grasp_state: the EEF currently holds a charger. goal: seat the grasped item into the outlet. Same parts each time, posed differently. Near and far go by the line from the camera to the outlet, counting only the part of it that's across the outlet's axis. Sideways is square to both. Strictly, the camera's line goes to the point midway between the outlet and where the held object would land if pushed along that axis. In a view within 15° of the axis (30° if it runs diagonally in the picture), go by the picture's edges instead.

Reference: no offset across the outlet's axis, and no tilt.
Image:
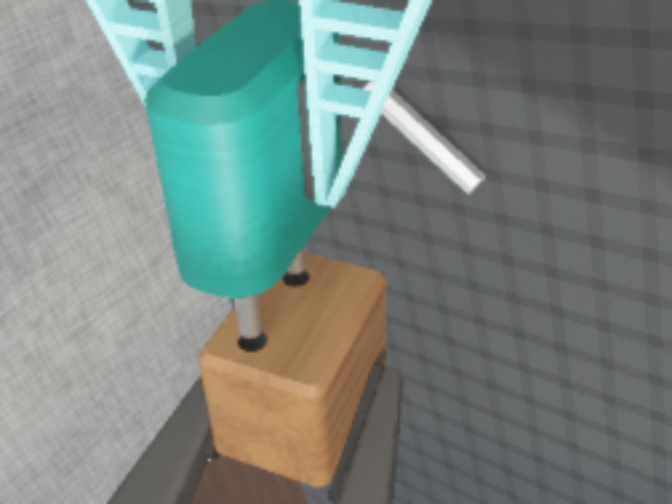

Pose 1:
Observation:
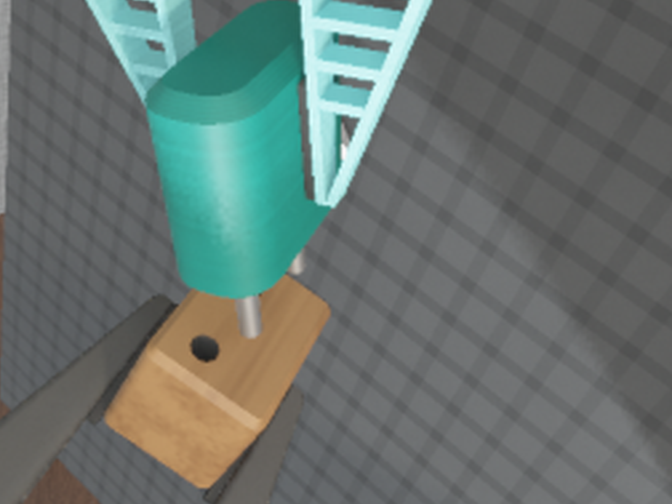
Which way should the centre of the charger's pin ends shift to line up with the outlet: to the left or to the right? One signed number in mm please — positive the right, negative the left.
-5
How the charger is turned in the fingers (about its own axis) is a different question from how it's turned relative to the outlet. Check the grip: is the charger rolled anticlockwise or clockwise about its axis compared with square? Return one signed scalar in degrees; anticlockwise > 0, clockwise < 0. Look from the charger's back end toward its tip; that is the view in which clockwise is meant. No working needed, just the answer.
0.0

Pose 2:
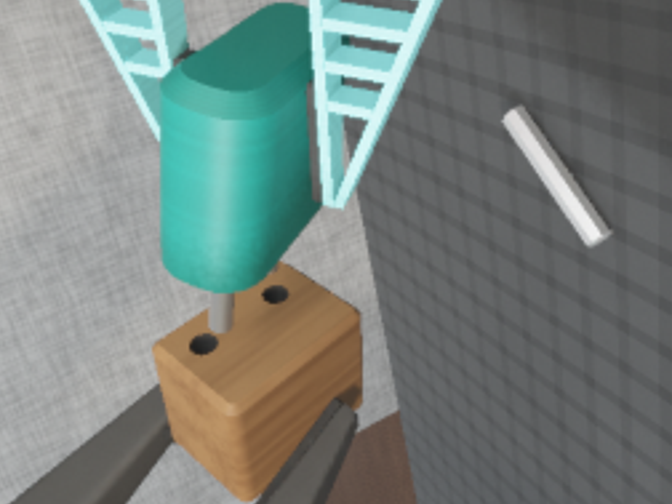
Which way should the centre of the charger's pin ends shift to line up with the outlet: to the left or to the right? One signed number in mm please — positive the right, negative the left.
-2
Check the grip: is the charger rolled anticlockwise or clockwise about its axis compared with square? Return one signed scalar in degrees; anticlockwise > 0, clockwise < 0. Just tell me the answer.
0.3

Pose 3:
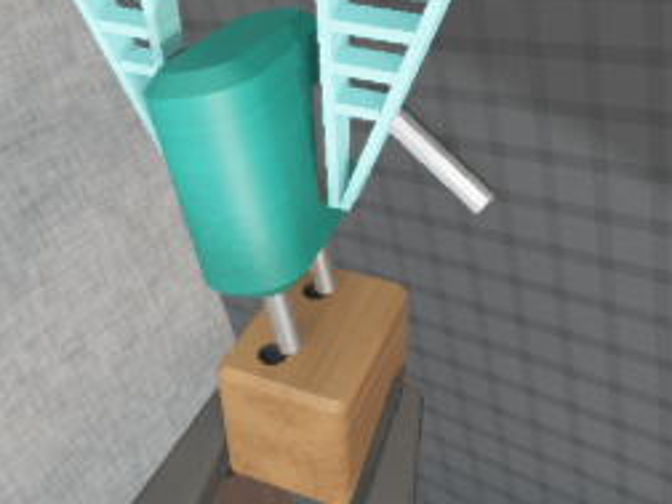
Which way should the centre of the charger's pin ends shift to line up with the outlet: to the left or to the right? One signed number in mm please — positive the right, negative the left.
-3
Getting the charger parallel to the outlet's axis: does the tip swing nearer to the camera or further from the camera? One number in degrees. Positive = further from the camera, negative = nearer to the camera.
10.5
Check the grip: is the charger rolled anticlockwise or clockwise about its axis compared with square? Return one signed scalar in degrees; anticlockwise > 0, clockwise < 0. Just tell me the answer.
4.8

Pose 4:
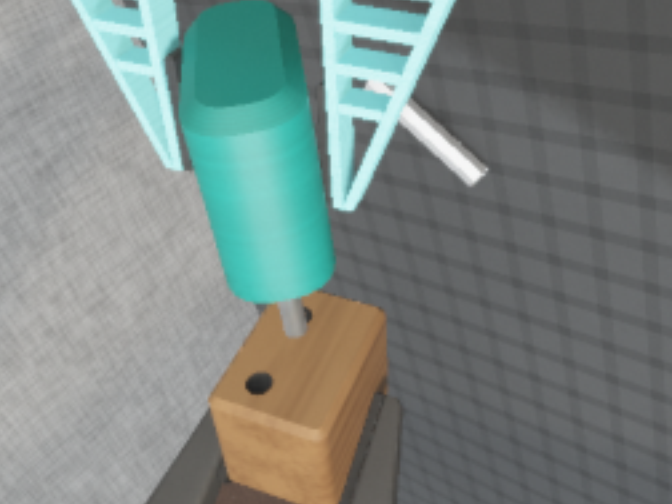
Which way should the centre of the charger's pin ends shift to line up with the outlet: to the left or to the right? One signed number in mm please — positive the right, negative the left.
-4
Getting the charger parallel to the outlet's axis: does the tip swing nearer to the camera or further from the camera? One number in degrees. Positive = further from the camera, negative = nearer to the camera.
2.2
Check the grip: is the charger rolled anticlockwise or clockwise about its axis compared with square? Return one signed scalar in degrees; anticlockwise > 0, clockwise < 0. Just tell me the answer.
30.5

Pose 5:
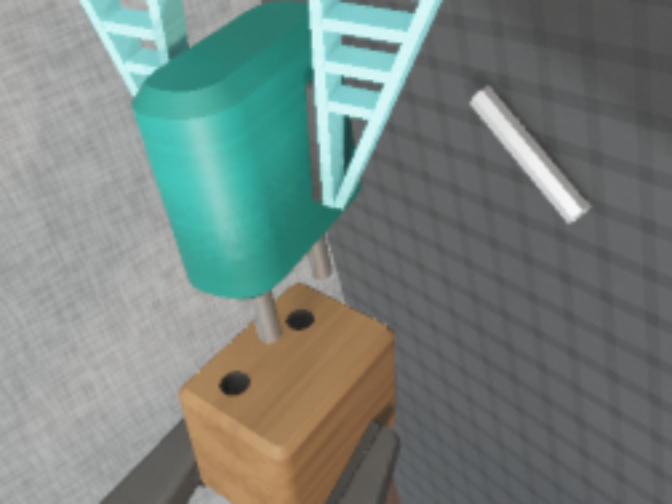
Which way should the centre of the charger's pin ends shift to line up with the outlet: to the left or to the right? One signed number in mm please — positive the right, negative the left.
-7
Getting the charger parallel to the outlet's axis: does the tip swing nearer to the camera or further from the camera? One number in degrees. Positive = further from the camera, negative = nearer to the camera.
5.6
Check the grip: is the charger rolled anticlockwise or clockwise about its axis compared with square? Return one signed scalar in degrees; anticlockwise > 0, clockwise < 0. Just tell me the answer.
-5.9
